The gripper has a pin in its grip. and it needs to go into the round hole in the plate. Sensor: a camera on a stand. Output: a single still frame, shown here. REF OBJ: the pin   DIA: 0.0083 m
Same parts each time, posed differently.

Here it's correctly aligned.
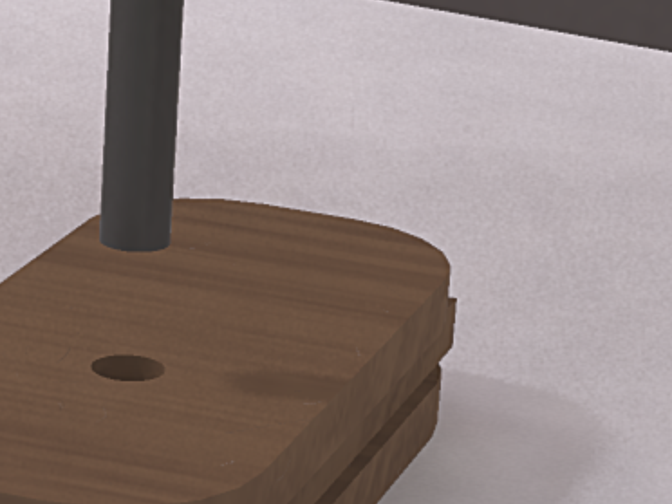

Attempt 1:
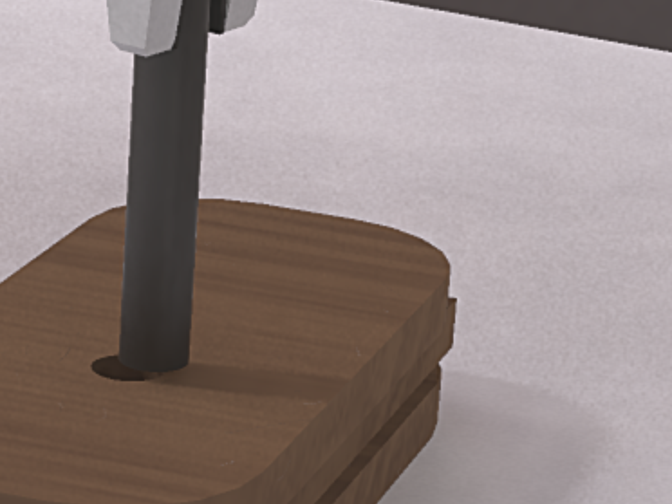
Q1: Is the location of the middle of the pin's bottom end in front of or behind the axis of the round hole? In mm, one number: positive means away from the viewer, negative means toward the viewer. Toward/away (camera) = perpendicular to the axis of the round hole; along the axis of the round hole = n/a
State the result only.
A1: -0.5
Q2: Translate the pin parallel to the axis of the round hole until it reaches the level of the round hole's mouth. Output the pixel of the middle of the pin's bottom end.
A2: [153, 370]

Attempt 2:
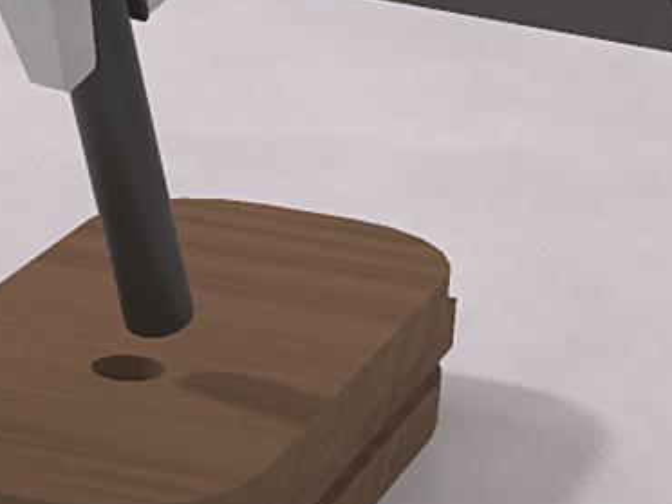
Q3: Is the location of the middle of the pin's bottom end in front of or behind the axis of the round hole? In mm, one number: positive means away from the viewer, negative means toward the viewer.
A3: -2.1
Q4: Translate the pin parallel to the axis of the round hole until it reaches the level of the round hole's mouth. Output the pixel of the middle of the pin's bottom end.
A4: [156, 375]

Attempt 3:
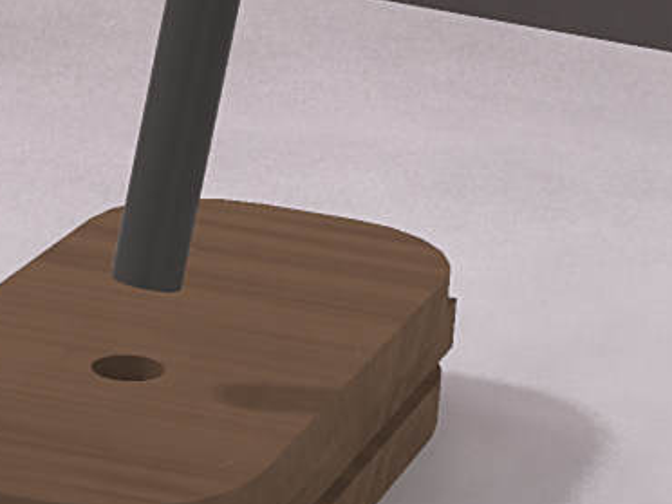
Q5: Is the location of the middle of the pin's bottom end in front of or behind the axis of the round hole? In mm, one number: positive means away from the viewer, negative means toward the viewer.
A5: -4.9
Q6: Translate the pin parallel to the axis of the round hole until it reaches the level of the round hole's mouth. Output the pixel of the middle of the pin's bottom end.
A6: [140, 383]

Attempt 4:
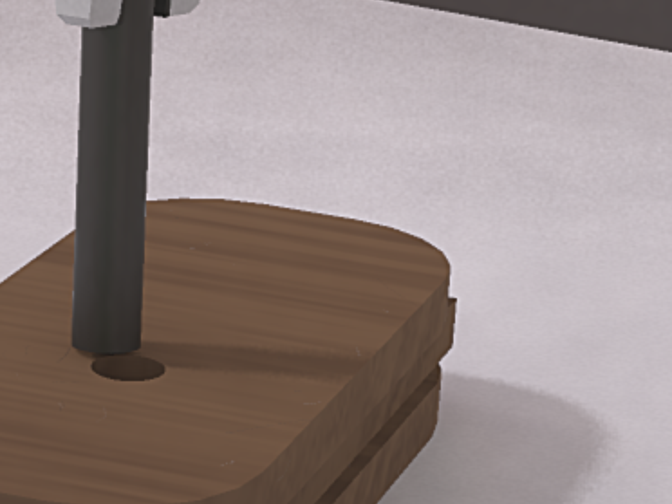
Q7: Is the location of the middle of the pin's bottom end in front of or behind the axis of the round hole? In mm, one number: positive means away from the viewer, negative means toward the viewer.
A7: 5.7
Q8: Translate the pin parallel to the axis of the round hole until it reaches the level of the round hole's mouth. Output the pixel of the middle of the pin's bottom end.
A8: [105, 349]

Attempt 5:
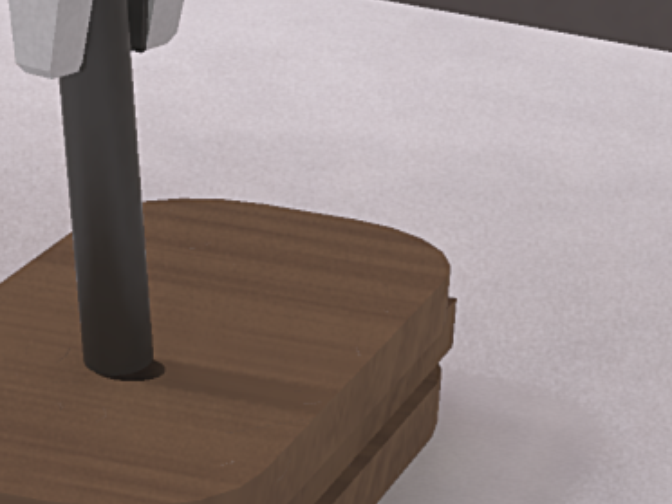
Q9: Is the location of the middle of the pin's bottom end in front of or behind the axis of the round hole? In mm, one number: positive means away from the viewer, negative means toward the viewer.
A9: 0.7
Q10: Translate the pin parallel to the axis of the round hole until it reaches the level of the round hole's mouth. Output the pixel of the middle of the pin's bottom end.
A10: [118, 365]

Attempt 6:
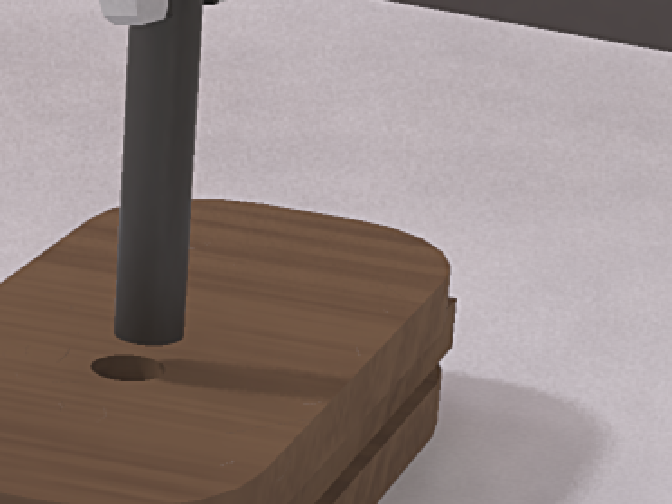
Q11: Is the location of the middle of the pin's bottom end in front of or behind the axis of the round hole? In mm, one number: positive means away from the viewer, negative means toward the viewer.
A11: 0.5
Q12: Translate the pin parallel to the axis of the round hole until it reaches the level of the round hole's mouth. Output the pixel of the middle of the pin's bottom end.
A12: [147, 367]

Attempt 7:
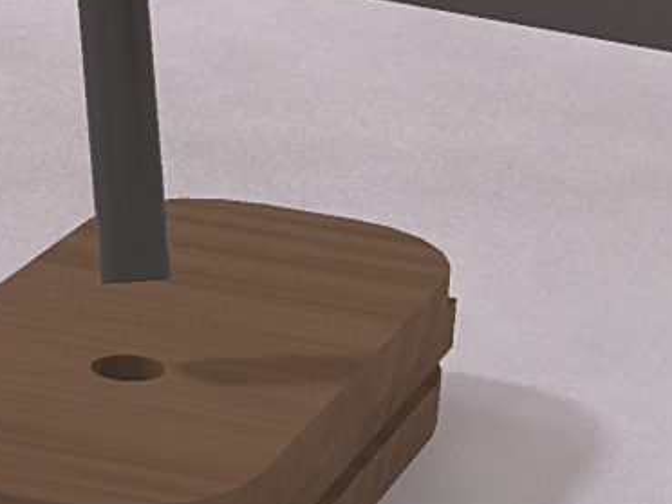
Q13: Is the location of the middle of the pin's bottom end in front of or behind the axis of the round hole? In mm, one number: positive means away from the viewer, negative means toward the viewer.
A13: 1.7
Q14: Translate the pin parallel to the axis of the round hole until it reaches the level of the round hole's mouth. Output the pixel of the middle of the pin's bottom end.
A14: [131, 363]
